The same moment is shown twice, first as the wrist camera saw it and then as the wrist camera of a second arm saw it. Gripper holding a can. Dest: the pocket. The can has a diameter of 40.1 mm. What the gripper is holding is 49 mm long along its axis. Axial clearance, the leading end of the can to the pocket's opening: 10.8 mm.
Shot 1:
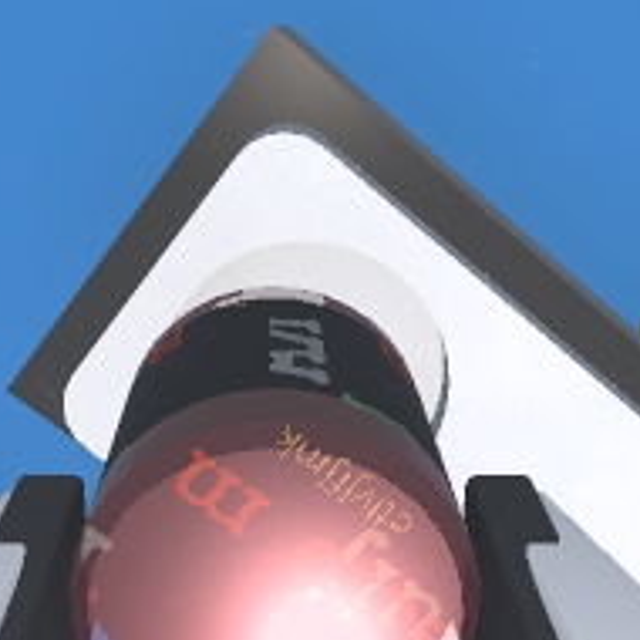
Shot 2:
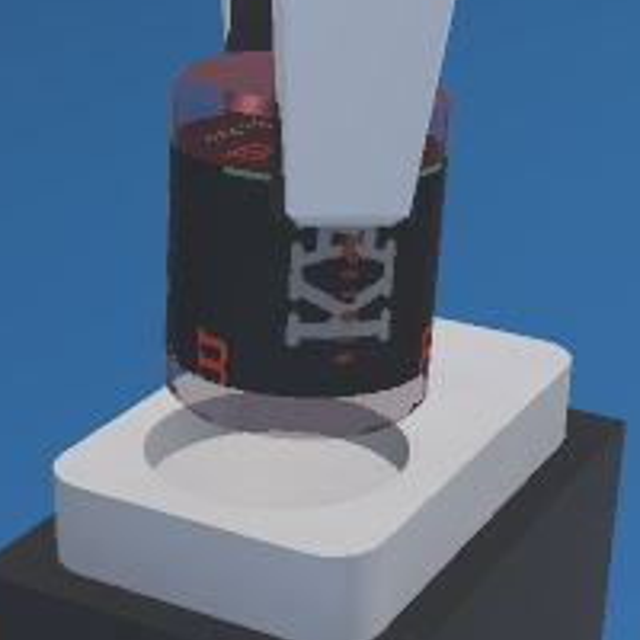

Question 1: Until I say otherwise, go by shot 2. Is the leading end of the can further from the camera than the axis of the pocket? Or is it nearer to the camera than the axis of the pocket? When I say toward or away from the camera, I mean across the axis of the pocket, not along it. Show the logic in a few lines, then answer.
Shot 2: leading end at (295, 393), pocket at (277, 446)
Shot 1: leading end at (273, 425), pocket at (303, 387)
Let g be the gap along the axis, d the offset away from shot 2's camera, and s the offset to the right in shot 2
s ≈ 2.7 mm
In shot 2 it looks 8.1 mm out along the axis: 0.9 g + 0.44 d = 8.1
In shot 1 it looks -3.9 mm across the axis (right is positive): 0.99 d - 0.13 s = -3.9
Solving: g = 10.8 mm, d = -3.6 mm
=> nearer

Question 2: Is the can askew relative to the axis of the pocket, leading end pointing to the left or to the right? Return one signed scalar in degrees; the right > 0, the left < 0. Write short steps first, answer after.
Leading end at (295, 393)
20 mm back along its center line: (302, 268)
If it were straight, that would be at (297, 270)
The difference has a component of 5.0 px to the right
At about 6.74 px/mm, that's 5.0 / 6.74 = 0.7 mm
Its back end leans asin(0.7 / 20) = 2° that way, so its leading end points to the left
=> -2

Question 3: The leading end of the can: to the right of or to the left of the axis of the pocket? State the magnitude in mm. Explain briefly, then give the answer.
Leading end at (295, 393), pocket at (277, 446)
Gap along the axis ≈ 10.8 mm
Pushed straight in, it lands at (294, 456)
Its miss has a component of 17.3 px to the right
Scale that way ≈ 6.36 px/mm
Offset = 17.3 / 6.36 = 2.7 mm
=> 2.7 mm right

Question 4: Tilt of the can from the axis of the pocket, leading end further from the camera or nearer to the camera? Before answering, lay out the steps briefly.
If it were straight, the can would be seen about 65° from end-on
It's seen about 68° from end-on
Its back end leans 68 - 65 = 3° further from the camera, so its leading end points nearer to the camera
=> nearer
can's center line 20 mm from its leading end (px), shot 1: (273, 489)
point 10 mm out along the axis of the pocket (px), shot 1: (302, 410)
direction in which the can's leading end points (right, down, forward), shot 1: [0.00, -0.45, 0.90]
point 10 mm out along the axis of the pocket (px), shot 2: (277, 388)
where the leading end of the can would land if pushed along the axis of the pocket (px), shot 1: (276, 400)

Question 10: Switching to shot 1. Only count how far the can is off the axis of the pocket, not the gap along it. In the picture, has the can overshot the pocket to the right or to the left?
It has overshot to the left.
